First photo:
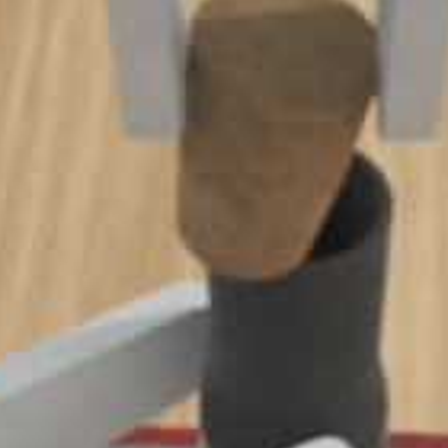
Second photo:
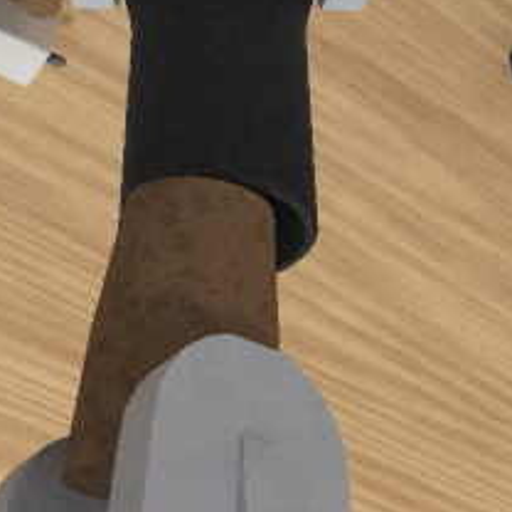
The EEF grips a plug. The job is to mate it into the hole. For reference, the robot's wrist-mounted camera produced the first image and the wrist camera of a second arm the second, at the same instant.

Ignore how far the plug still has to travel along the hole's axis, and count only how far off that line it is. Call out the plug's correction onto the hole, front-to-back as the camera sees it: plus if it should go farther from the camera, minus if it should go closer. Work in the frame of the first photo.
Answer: +5.9 mm
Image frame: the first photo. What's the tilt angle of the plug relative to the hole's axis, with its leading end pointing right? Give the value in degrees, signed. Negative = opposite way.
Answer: -10
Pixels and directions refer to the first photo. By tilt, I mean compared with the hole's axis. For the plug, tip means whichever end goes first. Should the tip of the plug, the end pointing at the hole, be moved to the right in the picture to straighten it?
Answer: Yes
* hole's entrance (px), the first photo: (298, 198)
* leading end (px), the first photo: (244, 226)
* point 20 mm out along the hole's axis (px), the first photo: (301, 55)
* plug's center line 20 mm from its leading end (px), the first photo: (278, 81)
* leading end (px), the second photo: (199, 211)
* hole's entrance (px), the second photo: (218, 235)
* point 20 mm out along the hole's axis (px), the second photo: (218, 430)
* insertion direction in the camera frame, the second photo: [-0.02, -0.76, 0.65]
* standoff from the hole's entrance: 2.3 mm
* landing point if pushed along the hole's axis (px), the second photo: (200, 190)
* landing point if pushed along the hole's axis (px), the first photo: (244, 241)
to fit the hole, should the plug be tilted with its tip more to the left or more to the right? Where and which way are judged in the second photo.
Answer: left
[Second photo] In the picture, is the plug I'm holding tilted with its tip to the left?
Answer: No
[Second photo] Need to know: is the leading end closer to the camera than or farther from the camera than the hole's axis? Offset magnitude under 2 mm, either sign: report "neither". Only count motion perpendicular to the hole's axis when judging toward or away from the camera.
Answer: closer
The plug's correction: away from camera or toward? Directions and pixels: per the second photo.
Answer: Away from the camera.
